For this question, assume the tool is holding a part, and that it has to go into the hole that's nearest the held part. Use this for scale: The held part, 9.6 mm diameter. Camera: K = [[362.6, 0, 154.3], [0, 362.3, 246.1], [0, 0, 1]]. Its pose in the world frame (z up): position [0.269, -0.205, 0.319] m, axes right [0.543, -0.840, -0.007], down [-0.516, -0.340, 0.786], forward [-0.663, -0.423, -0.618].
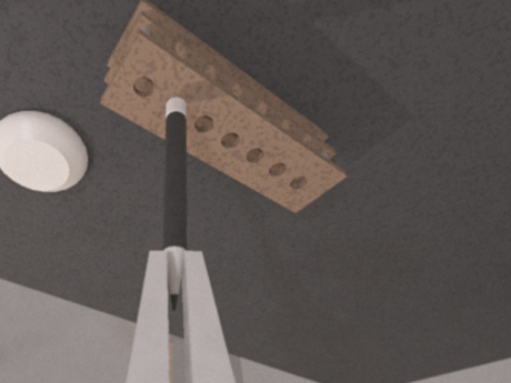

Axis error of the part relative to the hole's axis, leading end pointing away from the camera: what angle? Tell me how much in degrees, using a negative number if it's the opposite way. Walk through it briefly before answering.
If it were straight, the part would be seen about 30° from end-on
It's seen about 39° from end-on
Its rear end leans 39 - 30 = 9° away from the camera, so its leading end points towards the camera
Answer: -9

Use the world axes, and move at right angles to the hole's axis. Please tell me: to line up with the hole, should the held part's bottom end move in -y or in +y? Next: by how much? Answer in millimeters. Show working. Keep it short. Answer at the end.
Move right ≈ -0.5 mm, along [0.62, -0.79, 0.00]
Move away from the camera ≈ 4.5 mm, along [-0.79, -0.62, 0.00]
y: -0.5 × -0.79 + 4.5 × -0.62 = -2.4 mm
Answer: 2.4 mm -y

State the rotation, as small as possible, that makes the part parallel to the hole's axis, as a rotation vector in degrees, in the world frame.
[-4, 9, 0]

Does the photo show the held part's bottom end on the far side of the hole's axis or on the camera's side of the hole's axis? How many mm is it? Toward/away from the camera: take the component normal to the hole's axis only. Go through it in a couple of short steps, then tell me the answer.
Leading end at (176, 104), hole at (175, 106)
Gap along the axis ≈ 5.7 mm
Pushed straight in, it lands at (175, 97)
Its miss has a component of 8.4 px towards the camera
Scale that way ≈ 1.89 px/mm
Offset = 8.4 / 1.89 = 4.4 mm
Answer: 4.4 mm to the camera's side

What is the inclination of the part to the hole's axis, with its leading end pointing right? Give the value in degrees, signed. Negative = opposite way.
2

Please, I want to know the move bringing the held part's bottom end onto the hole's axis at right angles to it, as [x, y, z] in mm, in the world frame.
[-3.8, -2.4, 0.0]

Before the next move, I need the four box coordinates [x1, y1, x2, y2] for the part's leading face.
[168, 97, 184, 110]

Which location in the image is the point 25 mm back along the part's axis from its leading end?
(175, 142)

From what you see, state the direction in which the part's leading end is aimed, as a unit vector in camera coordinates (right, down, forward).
[0.04, -0.87, 0.49]

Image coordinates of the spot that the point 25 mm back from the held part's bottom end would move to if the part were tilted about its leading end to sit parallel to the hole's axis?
(177, 135)
